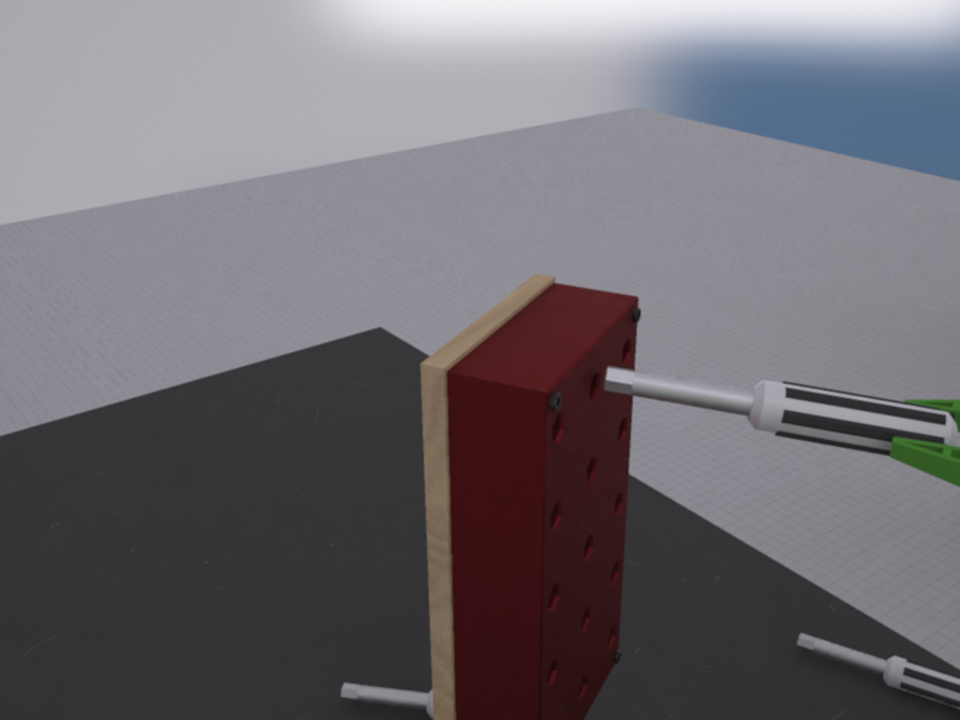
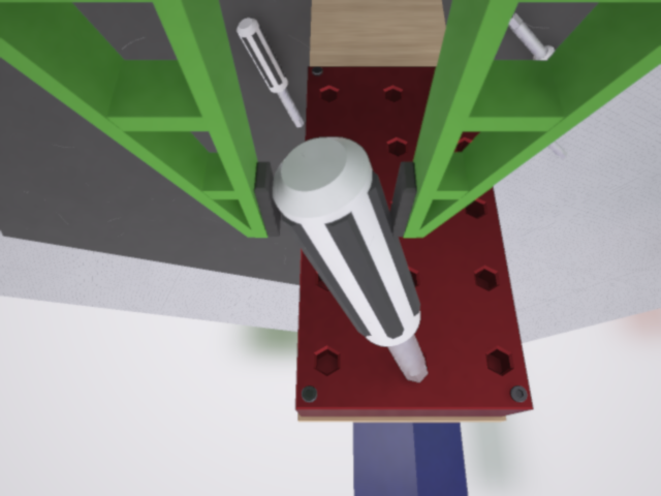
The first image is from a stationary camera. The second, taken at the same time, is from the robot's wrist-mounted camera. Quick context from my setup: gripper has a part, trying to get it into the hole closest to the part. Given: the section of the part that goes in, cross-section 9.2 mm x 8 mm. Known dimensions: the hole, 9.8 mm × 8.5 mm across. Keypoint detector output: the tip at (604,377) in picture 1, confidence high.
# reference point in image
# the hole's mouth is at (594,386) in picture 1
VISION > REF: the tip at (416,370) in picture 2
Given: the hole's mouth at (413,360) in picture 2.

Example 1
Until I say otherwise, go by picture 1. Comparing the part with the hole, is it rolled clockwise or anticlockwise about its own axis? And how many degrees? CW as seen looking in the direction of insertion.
Anticlockwise, 12°
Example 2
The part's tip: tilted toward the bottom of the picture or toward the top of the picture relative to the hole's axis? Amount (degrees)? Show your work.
Tip at (604,377)
50 mm back along its center line: (746,402)
If it were straight, that would be at (745,405)
The difference has a component of 3.9 px toward the top of the picture
At about 2.93 px/mm, that's 3.9 / 2.93 = 1.3 mm
Its rear end leans asin(1.3 / 50) = 1° that way, so its tip points toward the bottom of the picture
Answer: Down, 1°
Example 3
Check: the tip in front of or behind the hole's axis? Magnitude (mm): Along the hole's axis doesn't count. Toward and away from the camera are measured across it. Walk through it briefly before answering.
Picture 1: tip at (604,377), hole at (594,386)
Picture 2: tip at (416,370), hole at (413,360)
Let g be the gap along the axis, d the offset away from picture 1's camera, and s the offset downward in picture 1
s ≈ -3.9 mm
In picture 1 it looks 2.7 mm out along the axis: 0.95 g + 0.31 d = 2.7
In picture 2 it looks 3.1 mm across the axis (right is positive): -0.96 d - 0.26 s = 3.1
Solving: g = 3.6 mm, d = -2.2 mm
Answer: In front, 2.2 mm
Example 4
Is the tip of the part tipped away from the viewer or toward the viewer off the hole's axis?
Toward
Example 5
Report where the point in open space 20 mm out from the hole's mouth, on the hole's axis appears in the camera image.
(648,397)
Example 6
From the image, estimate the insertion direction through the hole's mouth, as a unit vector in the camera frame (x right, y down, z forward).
[-0.89, -0.18, 0.41]
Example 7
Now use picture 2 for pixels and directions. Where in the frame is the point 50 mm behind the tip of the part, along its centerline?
(391,321)
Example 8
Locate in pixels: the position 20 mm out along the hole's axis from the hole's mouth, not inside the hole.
(422,349)
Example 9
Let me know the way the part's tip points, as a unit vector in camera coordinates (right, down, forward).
[0.29, 0.52, 0.81]
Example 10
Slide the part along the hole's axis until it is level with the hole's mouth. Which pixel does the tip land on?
(414,372)
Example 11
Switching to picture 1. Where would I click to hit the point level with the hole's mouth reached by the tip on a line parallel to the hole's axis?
(595,375)
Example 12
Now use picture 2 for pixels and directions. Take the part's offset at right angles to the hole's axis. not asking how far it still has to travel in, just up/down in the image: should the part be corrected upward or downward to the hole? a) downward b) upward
b
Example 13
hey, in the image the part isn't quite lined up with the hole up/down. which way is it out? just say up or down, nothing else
down
